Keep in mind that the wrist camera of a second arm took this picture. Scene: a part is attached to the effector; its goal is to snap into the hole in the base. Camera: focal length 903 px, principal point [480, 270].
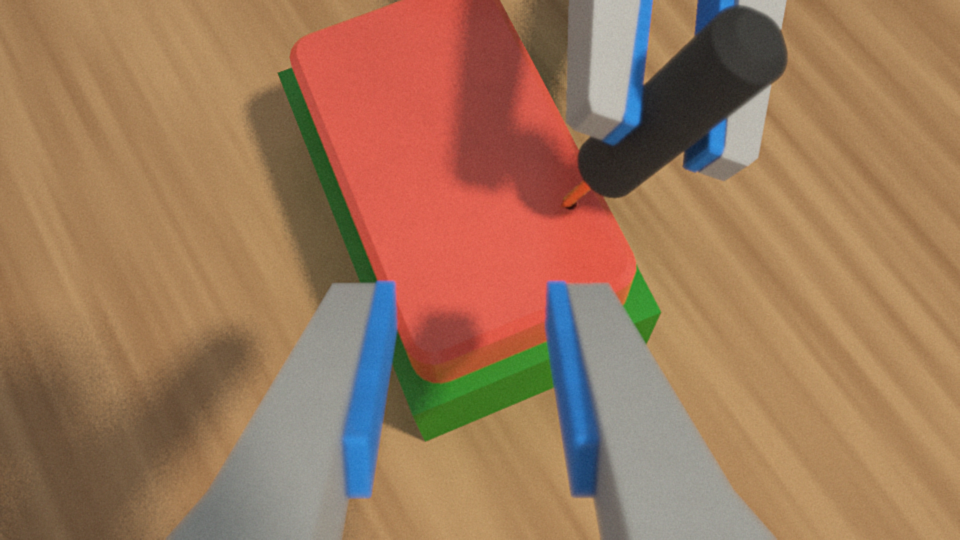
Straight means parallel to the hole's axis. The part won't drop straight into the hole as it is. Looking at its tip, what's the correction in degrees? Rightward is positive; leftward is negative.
+22.0°

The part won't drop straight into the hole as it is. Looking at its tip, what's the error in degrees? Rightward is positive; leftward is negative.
-22.0°

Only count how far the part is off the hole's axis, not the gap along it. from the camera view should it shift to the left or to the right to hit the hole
to the right

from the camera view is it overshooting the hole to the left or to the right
to the left

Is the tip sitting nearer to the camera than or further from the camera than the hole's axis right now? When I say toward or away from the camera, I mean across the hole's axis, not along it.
Nearer

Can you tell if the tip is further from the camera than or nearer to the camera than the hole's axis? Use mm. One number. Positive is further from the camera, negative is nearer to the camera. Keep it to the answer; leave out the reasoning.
-1.1

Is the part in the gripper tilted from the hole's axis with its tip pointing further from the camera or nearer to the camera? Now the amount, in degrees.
Further, 0.1°
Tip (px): [561, 207]
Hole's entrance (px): [570, 203]
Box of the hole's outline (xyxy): [563, 197, 577, 209]
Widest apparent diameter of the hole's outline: 13 px
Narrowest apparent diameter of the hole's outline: 12 px
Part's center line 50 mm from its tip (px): [728, 62]
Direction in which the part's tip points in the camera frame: [-0.34, 0.30, 0.89]

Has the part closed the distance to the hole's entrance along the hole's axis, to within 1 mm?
Yes
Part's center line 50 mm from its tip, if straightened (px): [580, 30]
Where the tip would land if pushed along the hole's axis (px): [560, 207]
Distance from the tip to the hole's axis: 1.9 mm
